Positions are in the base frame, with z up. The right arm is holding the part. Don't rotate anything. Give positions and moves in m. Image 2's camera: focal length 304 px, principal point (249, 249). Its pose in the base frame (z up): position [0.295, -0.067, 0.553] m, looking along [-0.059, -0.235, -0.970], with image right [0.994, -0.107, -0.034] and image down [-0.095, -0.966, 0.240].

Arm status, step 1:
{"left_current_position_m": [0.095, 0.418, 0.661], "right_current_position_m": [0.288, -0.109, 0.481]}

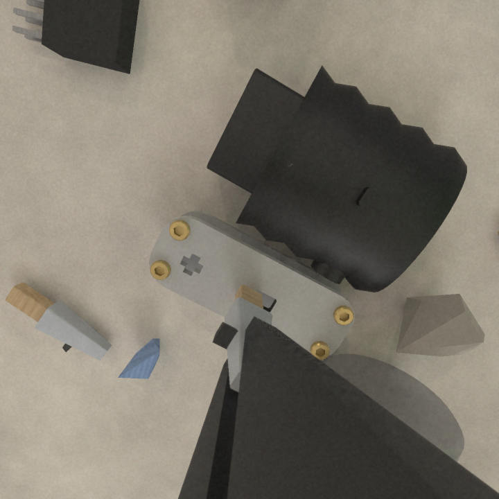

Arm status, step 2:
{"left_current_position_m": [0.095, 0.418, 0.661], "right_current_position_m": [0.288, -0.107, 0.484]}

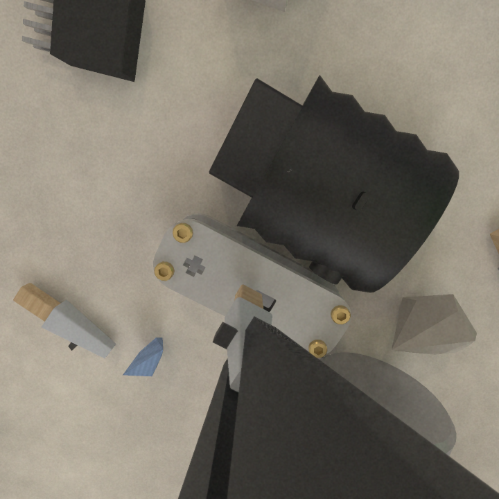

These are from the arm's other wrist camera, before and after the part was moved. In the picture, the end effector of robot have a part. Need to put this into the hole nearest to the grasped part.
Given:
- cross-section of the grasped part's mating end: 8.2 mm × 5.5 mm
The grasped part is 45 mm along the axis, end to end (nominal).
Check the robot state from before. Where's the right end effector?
[0.288, -0.107, 0.484]

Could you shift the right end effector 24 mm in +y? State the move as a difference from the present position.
[0.000, 0.024, 0.000]

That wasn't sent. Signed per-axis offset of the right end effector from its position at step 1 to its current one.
[0.000, 0.002, 0.003]
